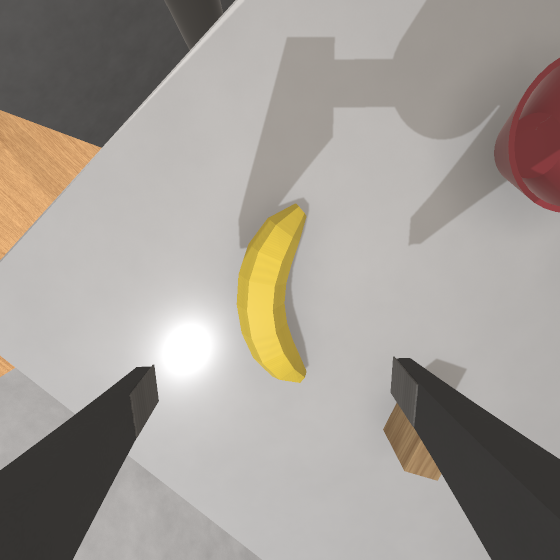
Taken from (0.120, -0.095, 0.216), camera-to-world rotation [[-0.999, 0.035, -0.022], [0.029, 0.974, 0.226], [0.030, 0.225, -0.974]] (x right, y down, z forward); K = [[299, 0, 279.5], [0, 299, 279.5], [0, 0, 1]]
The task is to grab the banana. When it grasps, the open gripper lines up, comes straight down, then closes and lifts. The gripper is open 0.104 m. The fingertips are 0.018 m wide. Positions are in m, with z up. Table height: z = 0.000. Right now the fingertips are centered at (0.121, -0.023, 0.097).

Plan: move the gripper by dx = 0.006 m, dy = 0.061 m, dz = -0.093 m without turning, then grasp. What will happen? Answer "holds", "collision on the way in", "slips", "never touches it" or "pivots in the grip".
slips

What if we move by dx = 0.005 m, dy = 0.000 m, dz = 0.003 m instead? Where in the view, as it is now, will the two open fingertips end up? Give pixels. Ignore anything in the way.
(140, 387) and (382, 379)

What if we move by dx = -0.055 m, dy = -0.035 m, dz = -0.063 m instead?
(276, 271) and (441, 267)
